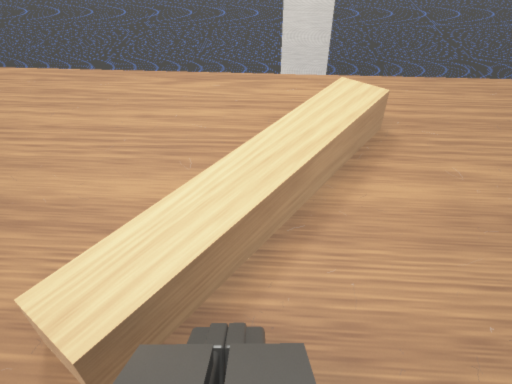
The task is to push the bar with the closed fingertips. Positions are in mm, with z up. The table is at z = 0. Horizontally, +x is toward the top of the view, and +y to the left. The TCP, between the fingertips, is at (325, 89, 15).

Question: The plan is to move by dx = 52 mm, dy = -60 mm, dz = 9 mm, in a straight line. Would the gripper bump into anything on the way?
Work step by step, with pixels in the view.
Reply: Path of the gripper's tip: (228, 342) to (363, 226)
Height above the table: 15 mm to 24 mm
Nothing is in the way.
Answer: No.
